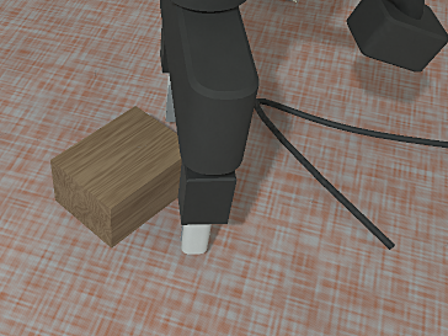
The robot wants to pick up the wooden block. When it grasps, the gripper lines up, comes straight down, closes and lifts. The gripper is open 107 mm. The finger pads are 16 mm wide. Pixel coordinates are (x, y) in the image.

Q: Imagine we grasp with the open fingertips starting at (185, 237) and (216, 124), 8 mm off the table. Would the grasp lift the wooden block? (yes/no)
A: no
